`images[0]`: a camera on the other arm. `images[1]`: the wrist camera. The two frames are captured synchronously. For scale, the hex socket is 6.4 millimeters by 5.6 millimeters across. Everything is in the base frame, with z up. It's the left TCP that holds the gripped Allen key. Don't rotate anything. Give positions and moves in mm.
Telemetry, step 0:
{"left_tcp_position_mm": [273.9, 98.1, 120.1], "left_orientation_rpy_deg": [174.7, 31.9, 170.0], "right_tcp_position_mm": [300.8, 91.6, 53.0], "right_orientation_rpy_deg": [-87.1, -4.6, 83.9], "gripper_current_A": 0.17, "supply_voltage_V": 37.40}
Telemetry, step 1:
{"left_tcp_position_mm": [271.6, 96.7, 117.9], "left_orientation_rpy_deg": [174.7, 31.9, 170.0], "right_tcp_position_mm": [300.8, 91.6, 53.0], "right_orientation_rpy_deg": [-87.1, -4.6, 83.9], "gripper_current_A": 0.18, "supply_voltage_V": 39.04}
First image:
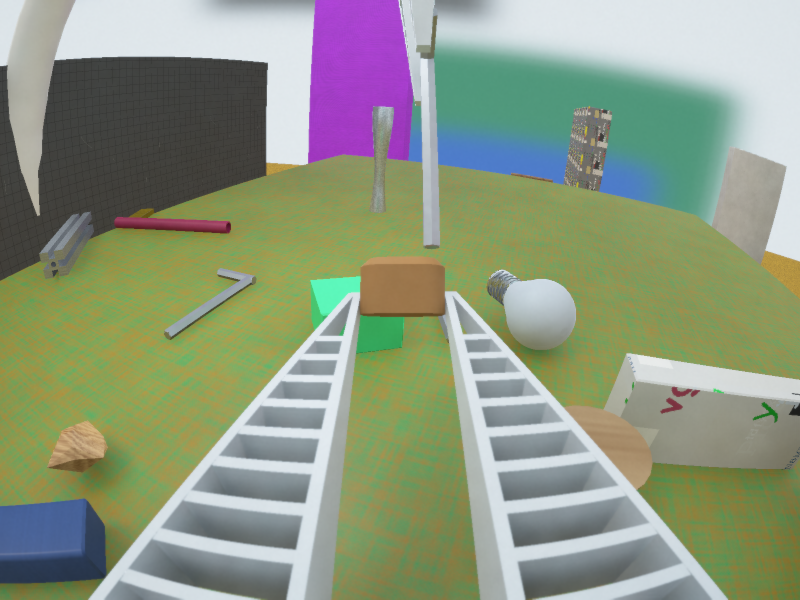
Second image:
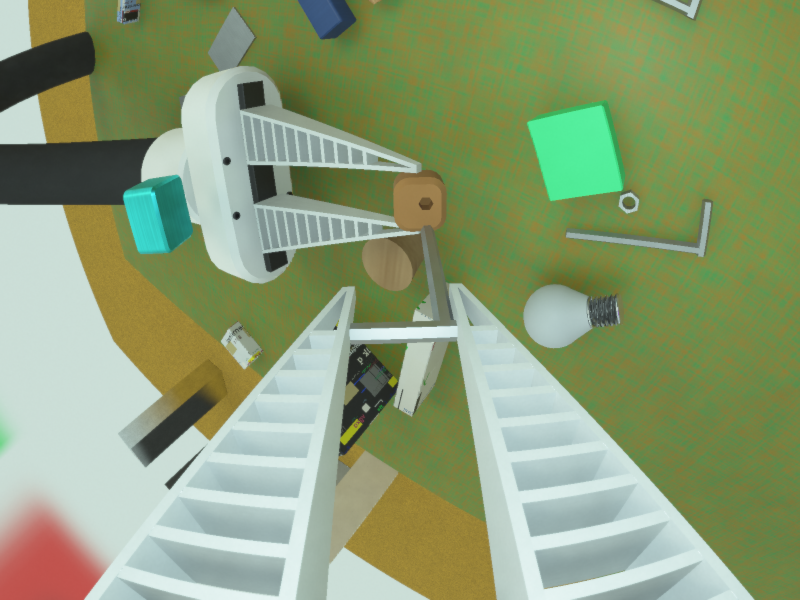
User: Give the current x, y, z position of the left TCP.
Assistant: [271.6, 96.7, 117.9]
